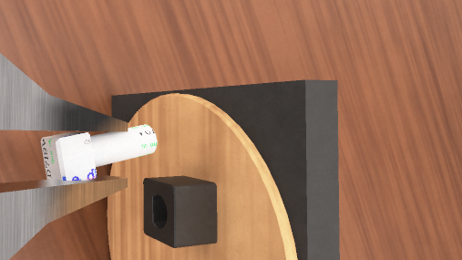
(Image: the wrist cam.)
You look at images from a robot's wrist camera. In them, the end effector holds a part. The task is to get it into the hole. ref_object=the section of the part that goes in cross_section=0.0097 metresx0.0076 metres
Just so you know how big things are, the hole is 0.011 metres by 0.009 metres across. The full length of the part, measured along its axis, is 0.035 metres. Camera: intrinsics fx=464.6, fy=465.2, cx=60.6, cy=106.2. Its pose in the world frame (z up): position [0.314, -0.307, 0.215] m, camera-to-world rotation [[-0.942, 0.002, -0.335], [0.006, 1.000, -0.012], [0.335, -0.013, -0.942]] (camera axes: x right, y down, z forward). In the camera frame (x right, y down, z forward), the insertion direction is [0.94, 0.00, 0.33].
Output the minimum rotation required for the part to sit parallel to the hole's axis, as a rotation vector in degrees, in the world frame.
[0, 4, -9]
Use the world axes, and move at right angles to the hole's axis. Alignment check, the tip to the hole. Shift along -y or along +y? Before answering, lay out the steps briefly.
Move down in the image ≈ 24.0 mm, along [0.00, 0.99, 0.15]
Move farther from the camera ≈ 8.4 mm, along [0.00, 0.15, -0.99]
y: 24.0 × 0.99 + 8.4 × 0.15 = 25.0 mm
Answer: +y
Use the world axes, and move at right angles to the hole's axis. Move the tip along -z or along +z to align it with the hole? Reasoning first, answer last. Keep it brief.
Move down in the image ≈ 24.0 mm, along [0.00, 0.99, 0.15]
Move farther from the camera ≈ 8.4 mm, along [0.00, 0.15, -0.99]
z: 24.0 × 0.15 + 8.4 × -0.99 = -4.7 mm
Answer: -z
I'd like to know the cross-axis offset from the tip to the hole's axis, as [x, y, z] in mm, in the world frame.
[0.0, 25.0, -4.6]
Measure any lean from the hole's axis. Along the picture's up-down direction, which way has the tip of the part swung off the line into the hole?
Upward
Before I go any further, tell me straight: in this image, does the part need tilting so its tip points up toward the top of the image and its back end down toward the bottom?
No
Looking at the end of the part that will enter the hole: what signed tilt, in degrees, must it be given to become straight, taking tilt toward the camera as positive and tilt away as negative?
3°
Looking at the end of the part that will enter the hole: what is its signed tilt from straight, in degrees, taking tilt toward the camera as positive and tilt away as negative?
-3°
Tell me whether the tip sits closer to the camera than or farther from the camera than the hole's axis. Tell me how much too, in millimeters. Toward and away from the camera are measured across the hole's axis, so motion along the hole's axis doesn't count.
Closer, 8.4 mm
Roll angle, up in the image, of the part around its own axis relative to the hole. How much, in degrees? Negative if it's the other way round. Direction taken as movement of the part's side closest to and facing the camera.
+2
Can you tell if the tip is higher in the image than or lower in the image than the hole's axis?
Higher
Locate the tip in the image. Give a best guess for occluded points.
(149, 138)
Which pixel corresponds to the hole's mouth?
(157, 211)
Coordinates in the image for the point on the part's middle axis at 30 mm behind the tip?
(67, 157)
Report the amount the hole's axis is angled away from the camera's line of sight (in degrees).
60 degrees
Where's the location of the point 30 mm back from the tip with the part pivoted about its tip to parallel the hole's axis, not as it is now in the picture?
(62, 141)
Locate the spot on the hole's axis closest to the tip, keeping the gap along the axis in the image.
(142, 212)
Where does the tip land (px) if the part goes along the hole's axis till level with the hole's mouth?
(164, 138)
